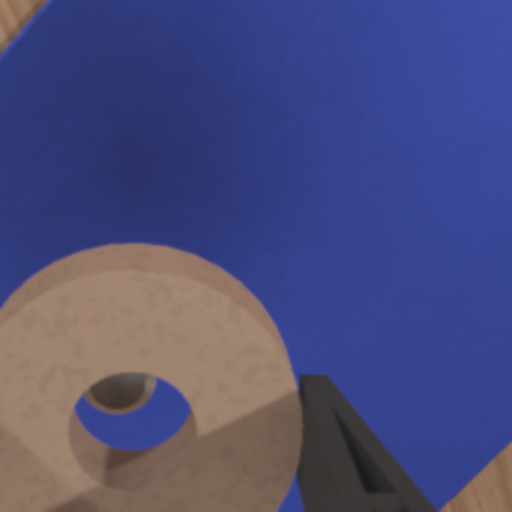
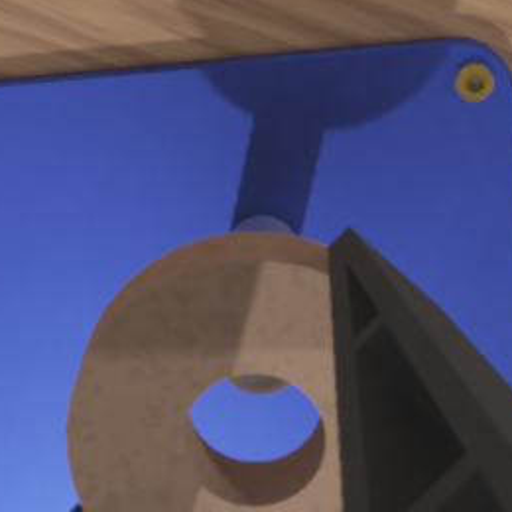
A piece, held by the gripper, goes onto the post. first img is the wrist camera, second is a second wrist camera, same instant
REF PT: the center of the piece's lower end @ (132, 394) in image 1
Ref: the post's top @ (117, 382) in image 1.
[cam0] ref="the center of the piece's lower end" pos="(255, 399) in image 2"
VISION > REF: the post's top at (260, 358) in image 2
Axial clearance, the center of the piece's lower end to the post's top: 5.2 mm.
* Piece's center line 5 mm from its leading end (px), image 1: (132, 415)
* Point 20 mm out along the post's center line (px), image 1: (113, 470)
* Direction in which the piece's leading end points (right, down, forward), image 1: [0.00, -0.20, 0.98]
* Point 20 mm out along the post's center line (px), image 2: (259, 451)
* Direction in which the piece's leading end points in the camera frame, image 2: [0.01, -0.18, 0.98]
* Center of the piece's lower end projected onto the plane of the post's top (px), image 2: (255, 377)
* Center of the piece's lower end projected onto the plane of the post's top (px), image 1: (133, 374)
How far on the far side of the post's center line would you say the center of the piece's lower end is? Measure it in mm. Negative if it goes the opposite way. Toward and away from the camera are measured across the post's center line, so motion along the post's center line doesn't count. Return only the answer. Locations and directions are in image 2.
2
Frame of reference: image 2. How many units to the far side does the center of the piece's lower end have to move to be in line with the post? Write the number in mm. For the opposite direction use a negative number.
-2
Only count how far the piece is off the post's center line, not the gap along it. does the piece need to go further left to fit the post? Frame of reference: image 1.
yes
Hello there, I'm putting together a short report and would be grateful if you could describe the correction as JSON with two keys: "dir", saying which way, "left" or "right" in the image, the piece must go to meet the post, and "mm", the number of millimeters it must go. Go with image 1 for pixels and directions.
{"dir": "left", "mm": 2}
